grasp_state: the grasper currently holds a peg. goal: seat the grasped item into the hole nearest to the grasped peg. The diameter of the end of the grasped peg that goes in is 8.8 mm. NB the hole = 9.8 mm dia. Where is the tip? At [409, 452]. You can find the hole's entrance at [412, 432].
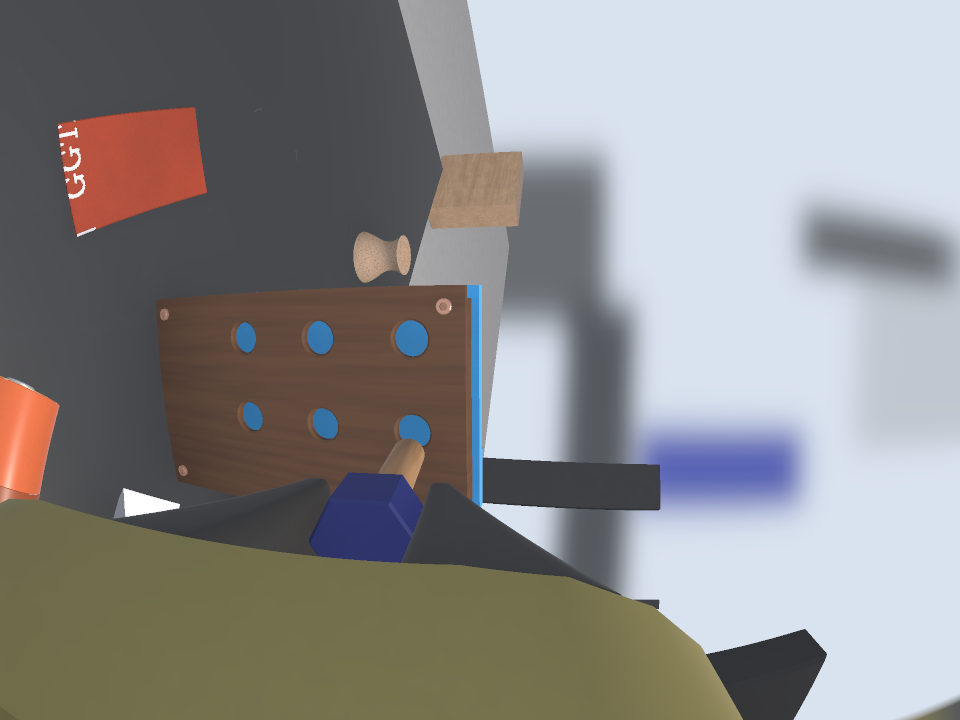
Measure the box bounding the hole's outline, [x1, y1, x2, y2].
[396, 415, 429, 449]
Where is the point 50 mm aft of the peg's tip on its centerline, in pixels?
[364, 545]
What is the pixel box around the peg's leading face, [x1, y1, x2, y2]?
[397, 441, 421, 463]
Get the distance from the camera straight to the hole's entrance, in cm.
12.8 cm
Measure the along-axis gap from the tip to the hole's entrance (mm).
2.8 mm
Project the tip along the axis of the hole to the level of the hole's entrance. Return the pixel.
[412, 449]
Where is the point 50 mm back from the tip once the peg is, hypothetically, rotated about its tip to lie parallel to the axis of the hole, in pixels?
[317, 541]
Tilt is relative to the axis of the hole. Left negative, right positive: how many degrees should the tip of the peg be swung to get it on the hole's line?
11°
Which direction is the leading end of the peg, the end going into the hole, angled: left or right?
left
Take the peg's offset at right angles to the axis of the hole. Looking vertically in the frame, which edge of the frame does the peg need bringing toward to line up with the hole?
The top edge
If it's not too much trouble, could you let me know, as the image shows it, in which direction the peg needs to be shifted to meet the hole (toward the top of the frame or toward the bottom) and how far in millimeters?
Toward the top of the frame, 4.9 mm
